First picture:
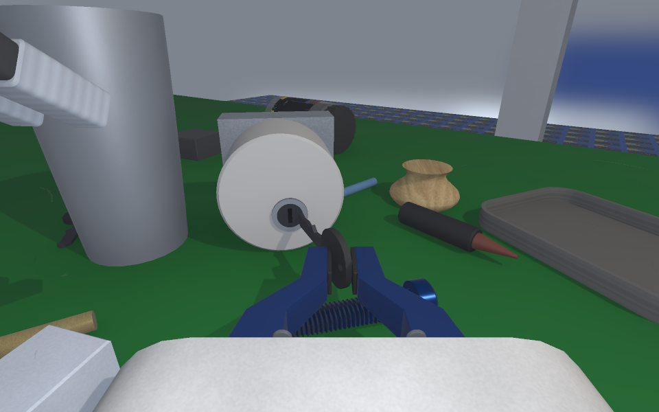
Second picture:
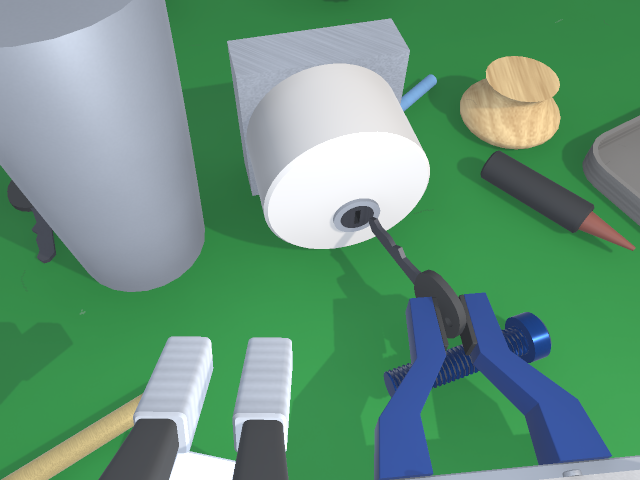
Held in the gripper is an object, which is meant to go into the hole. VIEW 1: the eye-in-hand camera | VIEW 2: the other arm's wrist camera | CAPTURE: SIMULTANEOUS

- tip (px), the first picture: (299, 216)
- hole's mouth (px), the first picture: (290, 215)
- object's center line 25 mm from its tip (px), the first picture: (317, 236)
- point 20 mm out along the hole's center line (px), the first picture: (292, 232)
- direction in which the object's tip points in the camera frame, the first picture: [-0.42, -0.37, 0.83]
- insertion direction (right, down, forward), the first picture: [-0.15, -0.41, 0.90]
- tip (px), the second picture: (370, 219)
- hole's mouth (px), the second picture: (357, 217)
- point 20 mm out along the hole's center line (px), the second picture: (371, 255)
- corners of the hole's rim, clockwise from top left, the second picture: (355, 211), (360, 210), (359, 223), (353, 224)
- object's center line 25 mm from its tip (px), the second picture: (405, 263)
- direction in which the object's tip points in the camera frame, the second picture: [-0.50, -0.71, 0.50]
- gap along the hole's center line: 3 mm
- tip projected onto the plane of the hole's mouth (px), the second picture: (368, 214)
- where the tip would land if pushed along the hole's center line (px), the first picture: (299, 214)
